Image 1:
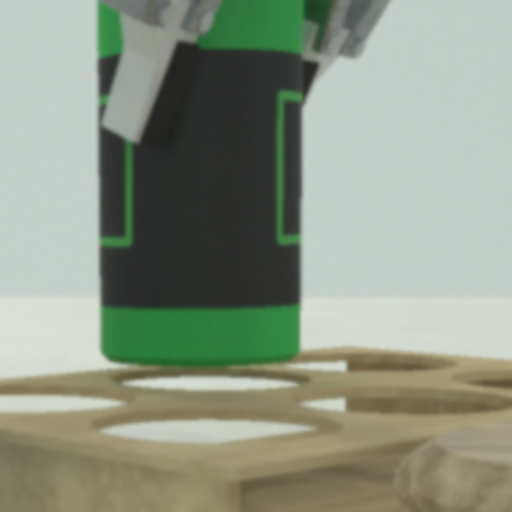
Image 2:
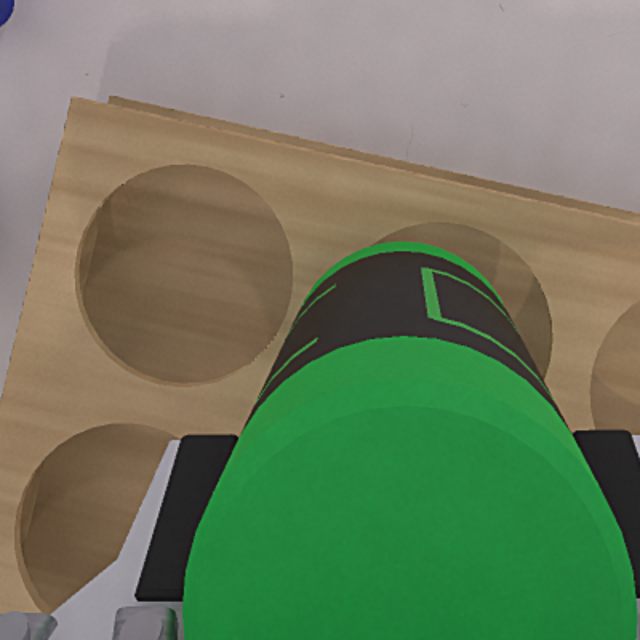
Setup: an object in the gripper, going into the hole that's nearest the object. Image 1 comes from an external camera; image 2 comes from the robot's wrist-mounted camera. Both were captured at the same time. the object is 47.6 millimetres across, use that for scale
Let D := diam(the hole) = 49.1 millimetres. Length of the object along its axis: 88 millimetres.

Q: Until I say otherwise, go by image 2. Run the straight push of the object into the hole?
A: Not yet. Shift the object 8.3 mm right and 1.6 mm closer to the camera. Then guide it straight in.
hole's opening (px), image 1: (209, 378)
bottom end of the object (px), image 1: (199, 359)
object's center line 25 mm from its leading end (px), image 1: (199, 254)
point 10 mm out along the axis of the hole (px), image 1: (210, 337)
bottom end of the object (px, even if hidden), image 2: (402, 352)
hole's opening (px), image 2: (440, 334)
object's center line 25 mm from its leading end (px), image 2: (403, 396)
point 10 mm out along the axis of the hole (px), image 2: (442, 349)
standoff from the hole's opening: 5.3 mm
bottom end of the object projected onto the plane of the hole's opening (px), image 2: (402, 344)
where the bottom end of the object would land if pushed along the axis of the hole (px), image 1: (199, 381)
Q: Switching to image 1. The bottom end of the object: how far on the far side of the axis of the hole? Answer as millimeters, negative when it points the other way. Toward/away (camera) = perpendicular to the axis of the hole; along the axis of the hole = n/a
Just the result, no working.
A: -8.1
